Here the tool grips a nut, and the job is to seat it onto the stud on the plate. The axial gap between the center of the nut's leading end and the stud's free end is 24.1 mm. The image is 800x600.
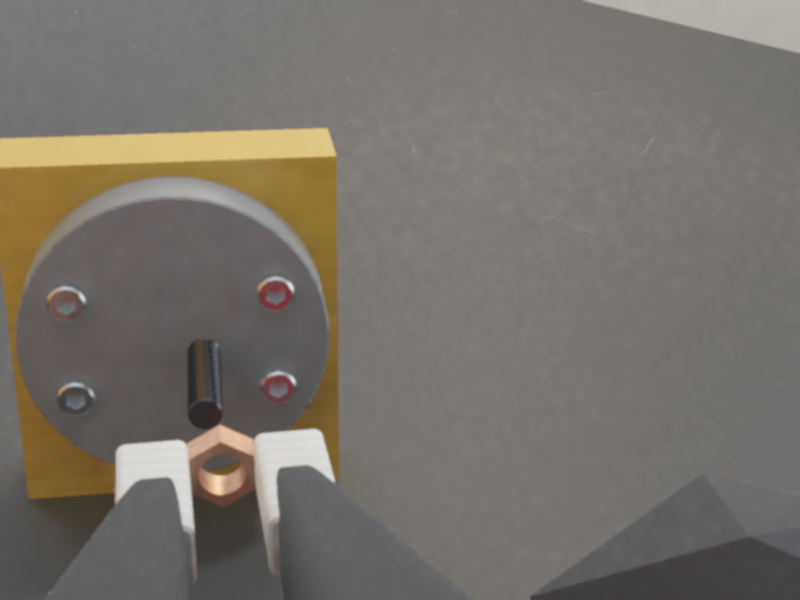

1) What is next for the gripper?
Move the nut 2 mm to the left and 6 mm further from the camera. Then push it straight on.

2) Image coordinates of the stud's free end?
[205, 414]

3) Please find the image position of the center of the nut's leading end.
[221, 456]

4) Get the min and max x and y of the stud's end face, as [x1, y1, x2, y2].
[187, 399, 222, 429]

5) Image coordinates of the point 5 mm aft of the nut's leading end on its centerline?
[222, 474]

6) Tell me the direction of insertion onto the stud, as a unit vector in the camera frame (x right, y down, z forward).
[-0.14, -0.41, 0.90]

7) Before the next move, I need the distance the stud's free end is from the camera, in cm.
22.9 cm

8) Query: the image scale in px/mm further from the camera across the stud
5.3

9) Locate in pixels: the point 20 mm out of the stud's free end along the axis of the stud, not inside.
[207, 478]

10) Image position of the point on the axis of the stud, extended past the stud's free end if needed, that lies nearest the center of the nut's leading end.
[207, 492]

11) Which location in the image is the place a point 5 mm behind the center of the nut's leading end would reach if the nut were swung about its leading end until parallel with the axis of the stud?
[222, 474]

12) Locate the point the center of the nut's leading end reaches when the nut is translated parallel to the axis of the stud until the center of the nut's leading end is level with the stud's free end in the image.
[217, 381]

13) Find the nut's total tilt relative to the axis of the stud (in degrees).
0.0°
